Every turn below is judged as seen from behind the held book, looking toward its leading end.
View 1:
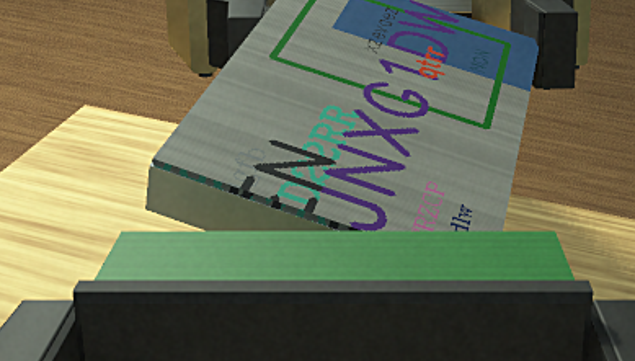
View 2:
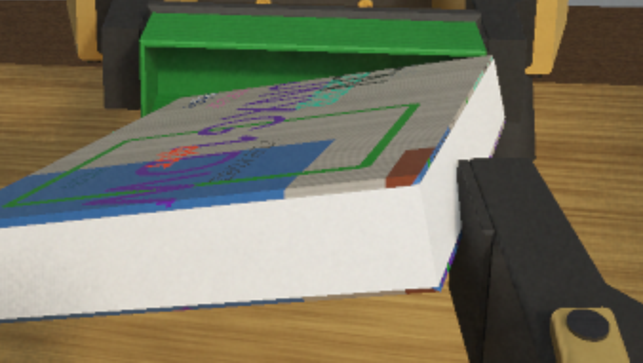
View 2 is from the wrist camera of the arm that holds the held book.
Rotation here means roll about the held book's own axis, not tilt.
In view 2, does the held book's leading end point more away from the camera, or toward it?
Away
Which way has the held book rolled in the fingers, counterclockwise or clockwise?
Counterclockwise
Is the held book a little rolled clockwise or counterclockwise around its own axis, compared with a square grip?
Counterclockwise
